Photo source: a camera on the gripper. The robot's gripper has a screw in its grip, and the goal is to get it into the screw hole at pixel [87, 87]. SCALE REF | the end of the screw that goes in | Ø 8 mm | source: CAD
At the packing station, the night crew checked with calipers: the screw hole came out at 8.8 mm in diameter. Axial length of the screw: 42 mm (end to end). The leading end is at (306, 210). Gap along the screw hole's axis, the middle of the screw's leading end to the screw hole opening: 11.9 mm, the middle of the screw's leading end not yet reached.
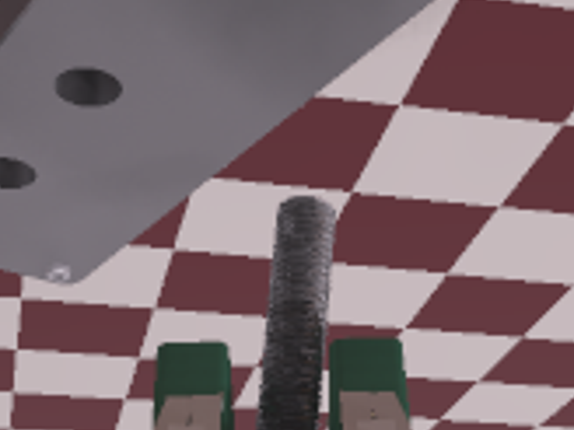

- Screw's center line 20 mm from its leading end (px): (294, 342)
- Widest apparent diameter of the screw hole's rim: 69 px
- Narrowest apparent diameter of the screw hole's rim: 39 px
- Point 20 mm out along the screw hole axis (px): (81, 225)
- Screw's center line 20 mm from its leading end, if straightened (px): (310, 347)
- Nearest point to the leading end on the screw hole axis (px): (84, 168)
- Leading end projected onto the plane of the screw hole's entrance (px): (304, 133)
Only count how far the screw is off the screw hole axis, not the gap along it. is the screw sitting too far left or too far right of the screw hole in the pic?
too far right
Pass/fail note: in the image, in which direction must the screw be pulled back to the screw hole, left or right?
Left
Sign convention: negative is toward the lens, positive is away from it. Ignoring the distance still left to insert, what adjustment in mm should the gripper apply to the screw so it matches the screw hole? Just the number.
-10
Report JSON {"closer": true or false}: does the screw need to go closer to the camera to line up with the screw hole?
{"closer": true}
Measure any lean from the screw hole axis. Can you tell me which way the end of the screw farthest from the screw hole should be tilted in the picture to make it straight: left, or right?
Right
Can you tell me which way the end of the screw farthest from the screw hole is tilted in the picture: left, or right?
Left
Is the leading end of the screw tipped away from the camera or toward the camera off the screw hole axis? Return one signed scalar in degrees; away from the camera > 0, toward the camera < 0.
4
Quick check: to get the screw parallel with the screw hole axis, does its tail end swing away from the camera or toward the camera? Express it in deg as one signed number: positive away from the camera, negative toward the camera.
4
